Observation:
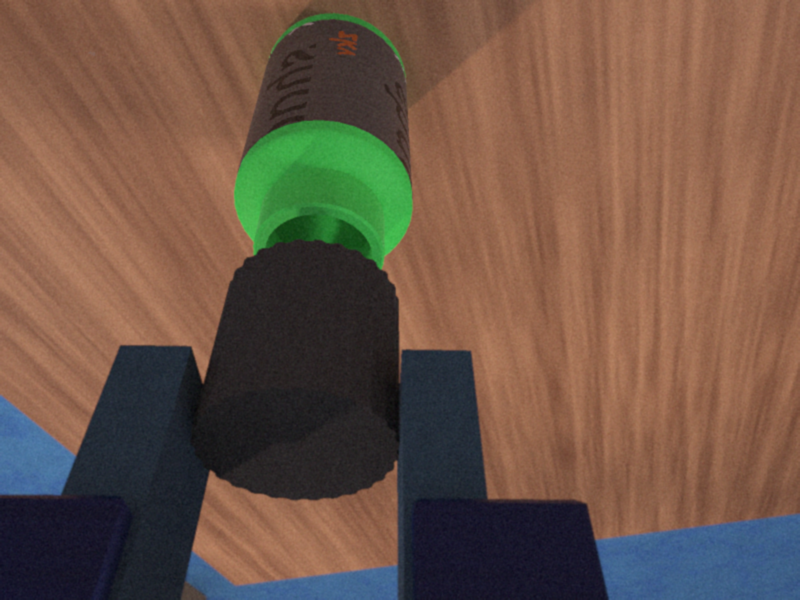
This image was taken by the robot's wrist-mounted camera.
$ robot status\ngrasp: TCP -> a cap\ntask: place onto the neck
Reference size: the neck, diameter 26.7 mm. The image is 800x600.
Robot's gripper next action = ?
It's lined up and straight, so guide it straight on.

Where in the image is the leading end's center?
(314, 304)

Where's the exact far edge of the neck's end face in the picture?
(314, 300)

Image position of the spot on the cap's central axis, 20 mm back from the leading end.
(304, 389)

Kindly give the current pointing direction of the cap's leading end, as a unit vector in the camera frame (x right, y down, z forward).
[-0.01, -0.71, 0.70]

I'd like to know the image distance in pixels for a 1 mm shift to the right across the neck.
4.9

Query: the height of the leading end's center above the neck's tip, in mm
13

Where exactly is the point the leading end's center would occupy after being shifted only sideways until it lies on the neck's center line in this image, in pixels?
(314, 303)

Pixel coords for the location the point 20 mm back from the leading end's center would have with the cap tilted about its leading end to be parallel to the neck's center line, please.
(305, 390)

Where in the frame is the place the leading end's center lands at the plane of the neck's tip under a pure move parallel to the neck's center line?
(319, 258)

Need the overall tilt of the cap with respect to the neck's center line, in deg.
1
